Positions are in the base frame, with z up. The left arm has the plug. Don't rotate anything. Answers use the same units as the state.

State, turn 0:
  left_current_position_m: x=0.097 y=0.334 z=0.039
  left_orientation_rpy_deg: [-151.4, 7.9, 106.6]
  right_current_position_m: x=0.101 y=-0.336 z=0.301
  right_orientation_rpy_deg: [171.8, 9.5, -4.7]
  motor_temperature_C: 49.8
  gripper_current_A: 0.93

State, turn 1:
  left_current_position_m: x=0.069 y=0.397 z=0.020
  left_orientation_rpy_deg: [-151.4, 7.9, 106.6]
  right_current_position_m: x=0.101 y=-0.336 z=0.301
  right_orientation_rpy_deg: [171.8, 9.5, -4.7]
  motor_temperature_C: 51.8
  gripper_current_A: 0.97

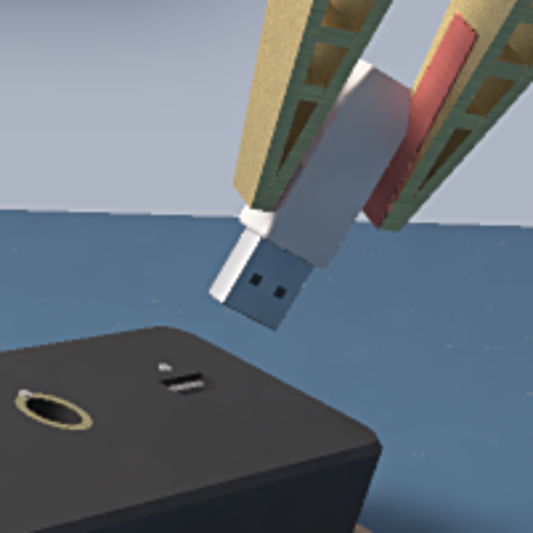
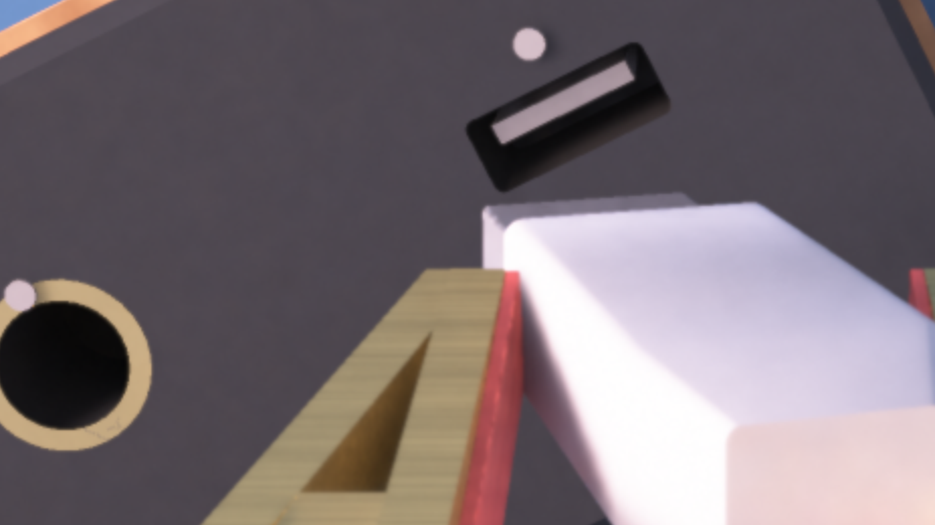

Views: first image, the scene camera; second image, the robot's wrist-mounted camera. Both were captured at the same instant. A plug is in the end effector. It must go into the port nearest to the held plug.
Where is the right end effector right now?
x=0.101 y=-0.336 z=0.301
